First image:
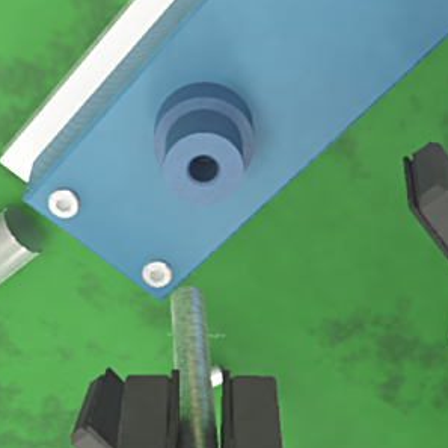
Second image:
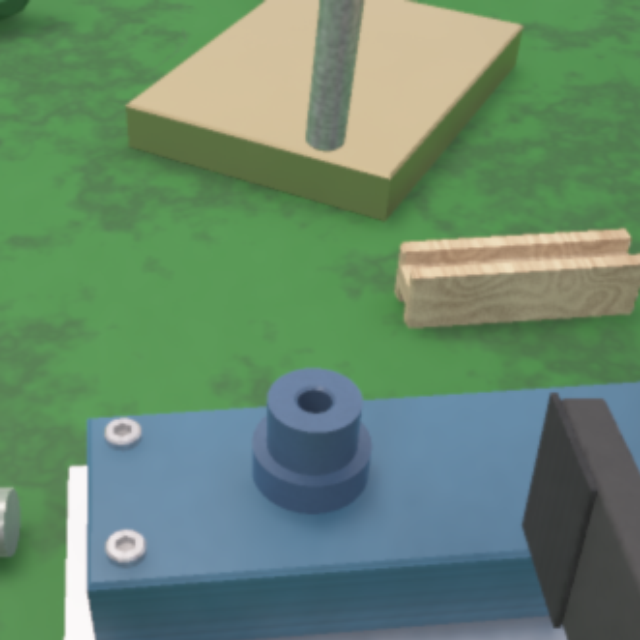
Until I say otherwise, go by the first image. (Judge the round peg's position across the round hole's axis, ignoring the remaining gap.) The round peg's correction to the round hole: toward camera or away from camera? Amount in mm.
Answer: Away from camera, 1.0 mm.

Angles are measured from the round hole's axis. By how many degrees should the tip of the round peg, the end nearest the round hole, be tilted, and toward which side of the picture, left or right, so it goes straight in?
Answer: 4° to the right

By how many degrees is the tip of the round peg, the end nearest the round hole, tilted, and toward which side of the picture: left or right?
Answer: 4° to the left

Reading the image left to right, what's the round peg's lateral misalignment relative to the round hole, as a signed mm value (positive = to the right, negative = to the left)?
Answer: -2.0 mm
